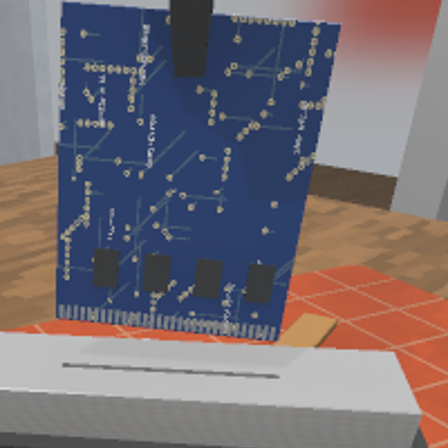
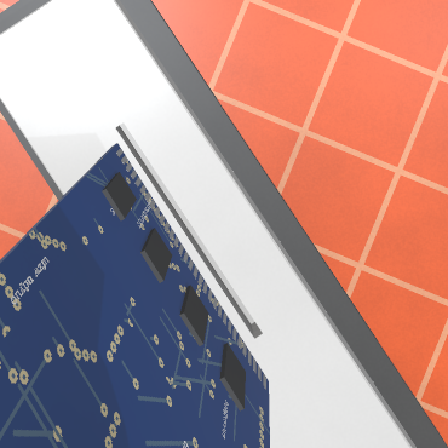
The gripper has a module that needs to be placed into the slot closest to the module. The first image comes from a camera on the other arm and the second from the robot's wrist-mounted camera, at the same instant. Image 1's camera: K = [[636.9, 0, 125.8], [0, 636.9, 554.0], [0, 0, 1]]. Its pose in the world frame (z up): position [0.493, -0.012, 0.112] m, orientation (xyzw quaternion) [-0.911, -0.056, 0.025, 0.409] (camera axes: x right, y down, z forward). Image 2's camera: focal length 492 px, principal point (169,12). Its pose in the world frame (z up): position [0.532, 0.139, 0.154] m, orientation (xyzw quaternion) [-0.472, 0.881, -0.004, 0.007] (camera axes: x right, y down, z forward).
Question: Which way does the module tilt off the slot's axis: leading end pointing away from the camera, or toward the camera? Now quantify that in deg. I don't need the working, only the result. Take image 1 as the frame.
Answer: toward, 10°
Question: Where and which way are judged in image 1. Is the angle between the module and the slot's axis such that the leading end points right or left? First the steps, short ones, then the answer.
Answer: Leading end at (165,329)
50 mm back along its center line: (188,118)
If it were straight, that would be at (174,119)
The difference has a component of 13.8 px right
At about 4.19 px/mm, that's 13.8 / 4.19 = 3.3 mm
Its back end leans asin(3.3 / 50) = 4° that way, so its leading end points left
Answer: left
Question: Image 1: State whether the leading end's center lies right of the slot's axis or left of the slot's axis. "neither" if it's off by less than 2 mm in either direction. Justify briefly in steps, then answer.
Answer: Leading end at (165,329), slot at (168,370)
Gap along the axis ≈ 11.8 mm
Pushed straight in, it lands at (164,368)
Its miss has a component of 4.7 px left
Scale that way ≈ 3.37 px/mm
Offset = 4.7 / 3.37 = 1.4 mm
Answer: neither
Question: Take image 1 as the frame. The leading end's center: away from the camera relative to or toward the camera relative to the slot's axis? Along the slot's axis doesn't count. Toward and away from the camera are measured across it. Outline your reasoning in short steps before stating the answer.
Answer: Image 1: leading end at (165,329), slot at (168,370)
Image 2: leading end at (188,260), slot at (188,230)
Let g be the gap along the axis, d the offset away from image 1's camera, and s the offset to the right in image 1
s ≈ -1.4 mm
In image 1 it looks 11.3 mm out along the axis: 0.9 g + 0.43 d = 11.3
In image 2 it looks -0.5 mm across the axis (right is positive): -0.84 d - 0.54 s = -0.5
Solving: g = 11.8 mm, d = 1.5 mm
Answer: away
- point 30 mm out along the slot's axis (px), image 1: (173,264)
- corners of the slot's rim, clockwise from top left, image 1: (63,363), (278,374), (278,378), (61,366)
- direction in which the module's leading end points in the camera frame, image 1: [-0.08, 0.84, 0.53]
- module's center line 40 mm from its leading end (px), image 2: (150,399)
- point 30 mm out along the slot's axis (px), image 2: (193,296)
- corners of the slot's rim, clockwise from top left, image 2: (116,128), (124,123), (262,332), (254,337)
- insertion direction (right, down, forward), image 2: [0.01, 0.01, 1.00]
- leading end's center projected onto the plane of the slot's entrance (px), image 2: (187,238)
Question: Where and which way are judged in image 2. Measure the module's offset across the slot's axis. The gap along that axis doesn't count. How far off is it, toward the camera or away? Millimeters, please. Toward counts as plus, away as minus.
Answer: -2.0 mm
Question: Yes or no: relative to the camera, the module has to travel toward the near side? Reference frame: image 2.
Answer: Yes
